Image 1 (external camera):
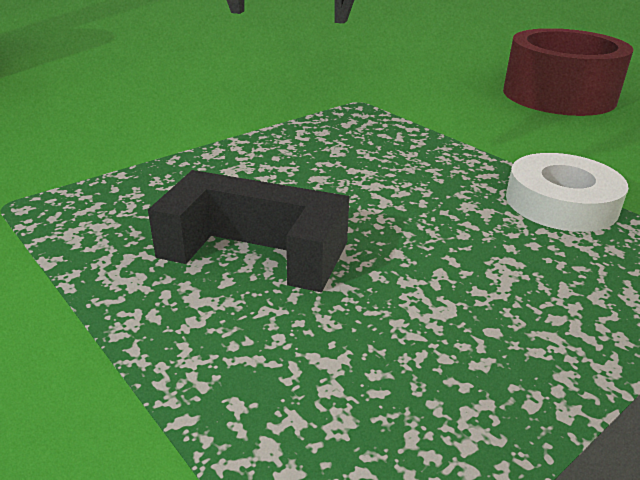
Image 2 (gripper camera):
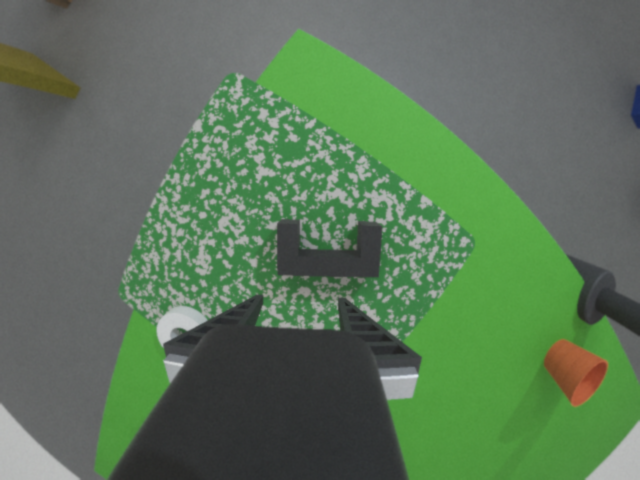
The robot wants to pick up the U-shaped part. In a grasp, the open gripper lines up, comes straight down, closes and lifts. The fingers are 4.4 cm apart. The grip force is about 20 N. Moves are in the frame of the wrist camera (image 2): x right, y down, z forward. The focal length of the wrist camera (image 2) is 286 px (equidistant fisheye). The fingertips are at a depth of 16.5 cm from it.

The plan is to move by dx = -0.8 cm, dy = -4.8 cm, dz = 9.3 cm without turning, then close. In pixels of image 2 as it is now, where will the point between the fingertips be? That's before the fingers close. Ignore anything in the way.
(298, 226)

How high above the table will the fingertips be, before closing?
2.3 cm

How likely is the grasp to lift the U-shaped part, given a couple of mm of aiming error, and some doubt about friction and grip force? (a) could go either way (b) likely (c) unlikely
b

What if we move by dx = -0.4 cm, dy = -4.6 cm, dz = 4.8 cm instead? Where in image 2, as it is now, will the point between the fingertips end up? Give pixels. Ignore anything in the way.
(299, 225)

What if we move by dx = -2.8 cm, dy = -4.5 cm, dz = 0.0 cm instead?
(253, 223)
